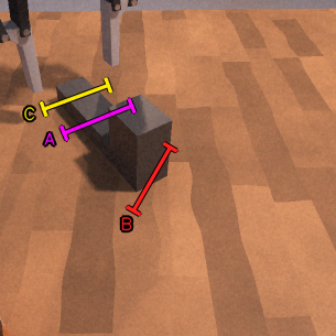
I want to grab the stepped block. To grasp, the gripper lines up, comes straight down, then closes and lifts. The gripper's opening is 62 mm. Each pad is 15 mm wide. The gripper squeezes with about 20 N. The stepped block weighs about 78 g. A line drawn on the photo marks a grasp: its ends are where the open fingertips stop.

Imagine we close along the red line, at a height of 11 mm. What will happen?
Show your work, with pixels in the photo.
Open fingertips: [133, 210] and [170, 147]
Way in: clear.
The fingers overlap it by 40 mm from their tips.
They meet a corner or a slope.
That's too steep for friction to hold.
Answer: It slips out as the fingers close.
